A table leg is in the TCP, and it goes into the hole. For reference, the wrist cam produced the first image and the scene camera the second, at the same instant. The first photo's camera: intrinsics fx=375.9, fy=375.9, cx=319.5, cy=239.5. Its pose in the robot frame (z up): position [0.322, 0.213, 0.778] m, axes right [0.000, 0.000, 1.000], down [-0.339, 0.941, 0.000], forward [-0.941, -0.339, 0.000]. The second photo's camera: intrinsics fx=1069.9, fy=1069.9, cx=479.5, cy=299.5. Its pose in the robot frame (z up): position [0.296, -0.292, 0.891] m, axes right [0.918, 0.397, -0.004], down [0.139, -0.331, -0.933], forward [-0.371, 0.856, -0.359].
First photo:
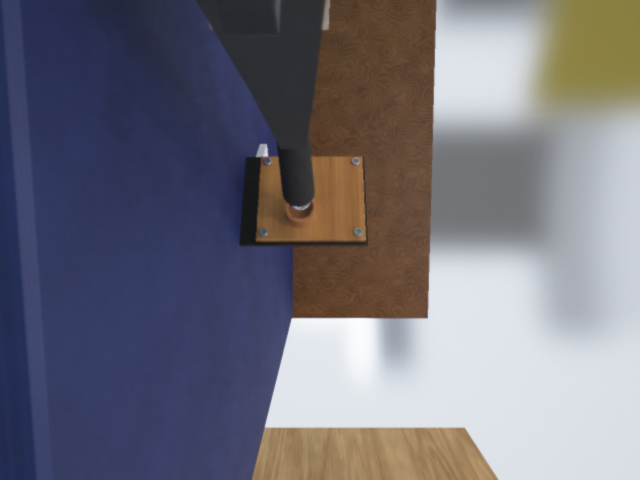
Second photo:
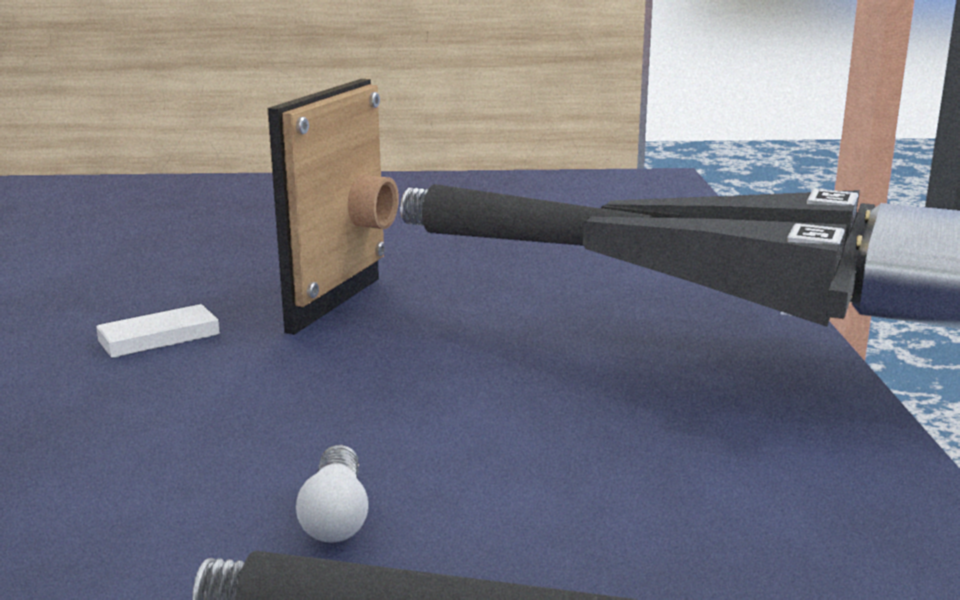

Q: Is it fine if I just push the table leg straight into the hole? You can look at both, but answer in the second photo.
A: Yes. It's lined up and straight, so slide it straight in.
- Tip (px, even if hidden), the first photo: (299, 200)
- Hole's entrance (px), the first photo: (299, 206)
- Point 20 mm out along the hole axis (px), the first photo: (298, 193)
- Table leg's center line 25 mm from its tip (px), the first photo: (297, 182)
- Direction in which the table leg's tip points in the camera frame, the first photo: [0.00, 0.34, 0.94]
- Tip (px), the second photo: (408, 205)
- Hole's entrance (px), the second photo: (386, 203)
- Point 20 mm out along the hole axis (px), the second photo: (428, 208)
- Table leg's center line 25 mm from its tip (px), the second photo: (461, 211)
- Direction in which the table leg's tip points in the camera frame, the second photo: [-0.92, -0.14, 0.37]
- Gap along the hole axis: 10.4 mm
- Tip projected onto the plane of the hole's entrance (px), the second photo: (386, 203)
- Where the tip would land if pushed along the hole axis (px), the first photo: (300, 206)

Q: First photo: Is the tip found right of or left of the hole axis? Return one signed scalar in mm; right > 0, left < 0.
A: 0.2

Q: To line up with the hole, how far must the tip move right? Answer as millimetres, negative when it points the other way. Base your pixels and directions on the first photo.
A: -0.2
